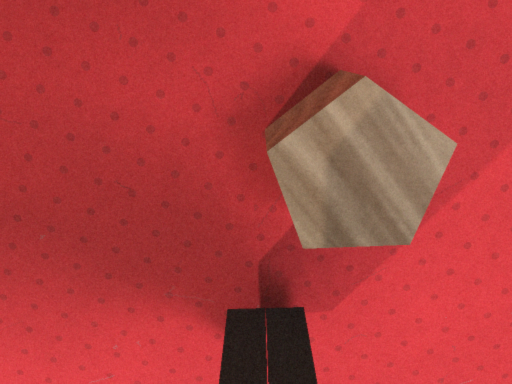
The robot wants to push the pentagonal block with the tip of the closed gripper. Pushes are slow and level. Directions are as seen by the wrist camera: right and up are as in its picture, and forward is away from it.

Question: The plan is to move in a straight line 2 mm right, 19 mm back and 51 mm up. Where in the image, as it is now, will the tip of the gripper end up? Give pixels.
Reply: (277, 130)

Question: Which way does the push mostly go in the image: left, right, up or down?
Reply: up

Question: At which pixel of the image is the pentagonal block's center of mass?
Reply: (347, 161)

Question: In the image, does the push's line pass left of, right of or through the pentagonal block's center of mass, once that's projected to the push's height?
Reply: Left of it

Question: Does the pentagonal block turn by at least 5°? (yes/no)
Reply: yes
